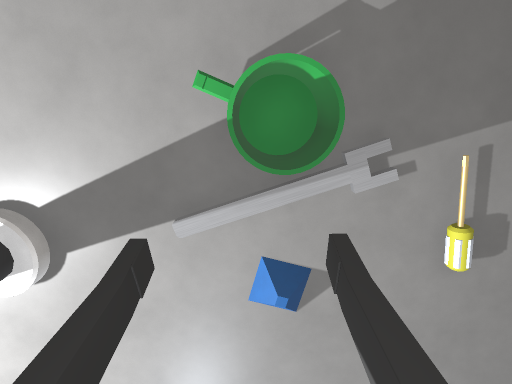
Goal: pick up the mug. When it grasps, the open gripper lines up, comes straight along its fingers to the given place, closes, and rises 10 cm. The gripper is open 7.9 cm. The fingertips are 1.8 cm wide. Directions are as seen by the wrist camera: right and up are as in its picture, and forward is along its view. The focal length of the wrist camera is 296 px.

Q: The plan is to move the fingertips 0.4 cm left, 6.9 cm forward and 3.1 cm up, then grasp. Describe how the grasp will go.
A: The fingers miss it, and close on air.

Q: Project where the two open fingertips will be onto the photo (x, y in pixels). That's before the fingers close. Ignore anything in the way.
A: (180, 187) and (296, 184)

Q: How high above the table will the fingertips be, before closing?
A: 8.3 cm

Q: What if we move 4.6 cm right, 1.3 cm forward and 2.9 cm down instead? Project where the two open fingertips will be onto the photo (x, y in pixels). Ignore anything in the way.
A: (253, 306) and (414, 303)

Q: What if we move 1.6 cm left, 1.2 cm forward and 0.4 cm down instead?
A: (126, 256) and (287, 252)
